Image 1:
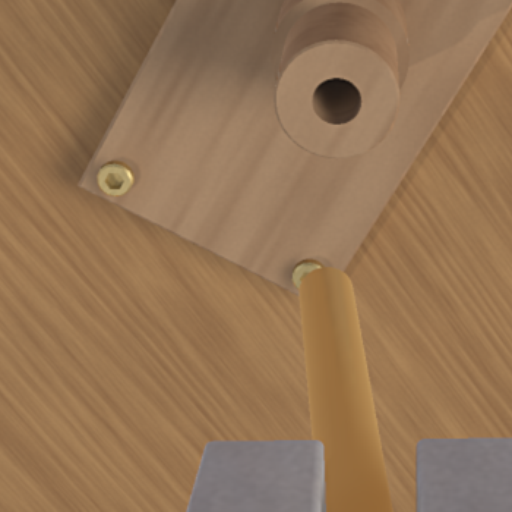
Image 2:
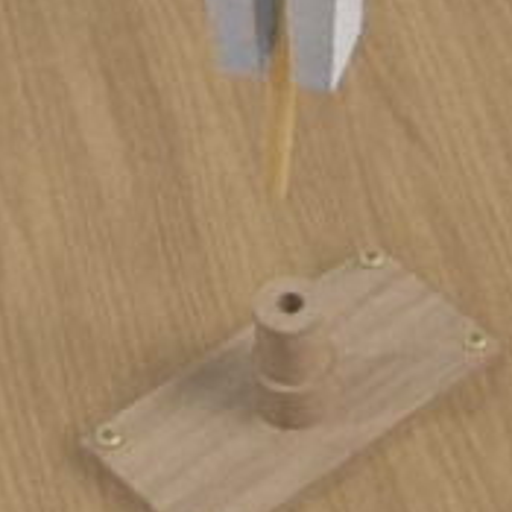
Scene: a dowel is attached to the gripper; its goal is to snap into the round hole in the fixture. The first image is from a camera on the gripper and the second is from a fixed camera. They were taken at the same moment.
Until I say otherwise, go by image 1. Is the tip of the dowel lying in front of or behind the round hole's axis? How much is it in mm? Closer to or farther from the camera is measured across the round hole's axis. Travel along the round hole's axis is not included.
behind, 6.5 mm
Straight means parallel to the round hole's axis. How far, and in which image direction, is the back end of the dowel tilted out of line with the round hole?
6° to the right
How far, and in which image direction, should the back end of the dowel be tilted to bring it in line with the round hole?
6° to the left
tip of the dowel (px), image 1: [325, 291]
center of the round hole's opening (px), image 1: [336, 101]
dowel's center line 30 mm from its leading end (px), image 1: [348, 456]
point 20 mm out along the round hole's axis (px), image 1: [332, 155]
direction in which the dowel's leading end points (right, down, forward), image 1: [-0.10, -0.34, 0.94]
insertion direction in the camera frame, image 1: [0.00, -0.34, 0.94]
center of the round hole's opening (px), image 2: [290, 302]
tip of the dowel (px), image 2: [273, 189]
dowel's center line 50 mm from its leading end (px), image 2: [286, 17]
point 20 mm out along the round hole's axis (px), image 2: [287, 244]
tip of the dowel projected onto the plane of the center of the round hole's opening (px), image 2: [280, 321]
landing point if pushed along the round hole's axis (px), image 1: [336, 142]
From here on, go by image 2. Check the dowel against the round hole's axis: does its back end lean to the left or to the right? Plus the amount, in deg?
right, 6 degrees
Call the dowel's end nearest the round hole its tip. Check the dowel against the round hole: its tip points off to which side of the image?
Left
